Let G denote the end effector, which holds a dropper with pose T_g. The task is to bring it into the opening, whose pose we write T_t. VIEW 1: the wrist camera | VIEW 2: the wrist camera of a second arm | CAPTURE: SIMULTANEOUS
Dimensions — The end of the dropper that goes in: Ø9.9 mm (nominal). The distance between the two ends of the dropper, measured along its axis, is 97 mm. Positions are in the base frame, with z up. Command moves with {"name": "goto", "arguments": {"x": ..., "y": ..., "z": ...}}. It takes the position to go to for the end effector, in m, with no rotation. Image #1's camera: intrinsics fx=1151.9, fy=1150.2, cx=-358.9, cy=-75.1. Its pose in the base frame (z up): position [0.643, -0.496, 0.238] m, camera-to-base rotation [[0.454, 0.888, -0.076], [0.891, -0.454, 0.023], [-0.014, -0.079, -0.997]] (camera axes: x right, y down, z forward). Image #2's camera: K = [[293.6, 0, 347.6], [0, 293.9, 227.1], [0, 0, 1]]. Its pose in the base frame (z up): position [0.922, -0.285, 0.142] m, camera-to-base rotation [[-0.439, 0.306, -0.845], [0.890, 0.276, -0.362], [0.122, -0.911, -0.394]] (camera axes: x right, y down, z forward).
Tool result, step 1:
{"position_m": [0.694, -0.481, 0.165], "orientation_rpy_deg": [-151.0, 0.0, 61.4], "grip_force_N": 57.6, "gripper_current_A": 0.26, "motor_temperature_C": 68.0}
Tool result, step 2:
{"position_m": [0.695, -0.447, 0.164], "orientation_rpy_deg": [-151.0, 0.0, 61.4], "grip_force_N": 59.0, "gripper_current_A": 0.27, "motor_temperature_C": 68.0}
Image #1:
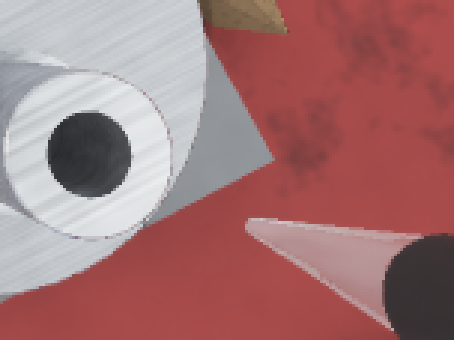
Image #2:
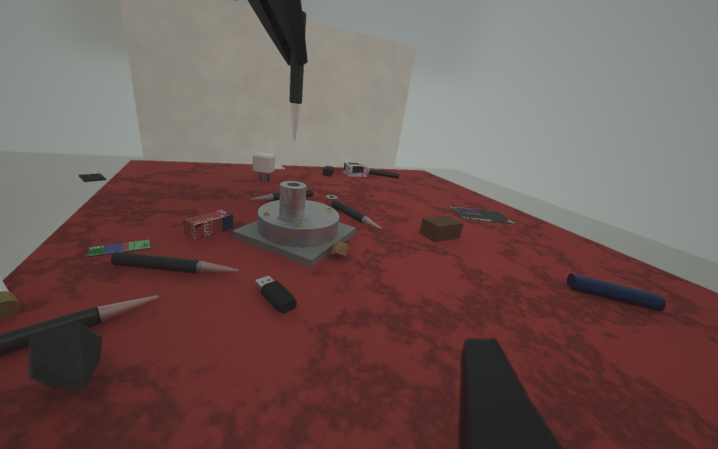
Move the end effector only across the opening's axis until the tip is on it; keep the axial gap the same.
{"name": "goto", "arguments": {"x": 0.691, "y": -0.448, "z": 0.164}}

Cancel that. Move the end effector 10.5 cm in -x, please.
{"name": "goto", "arguments": {"x": 0.590, "y": -0.447, "z": 0.164}}

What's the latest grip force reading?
59.0 N

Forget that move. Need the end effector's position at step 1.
[0.694, -0.481, 0.165]
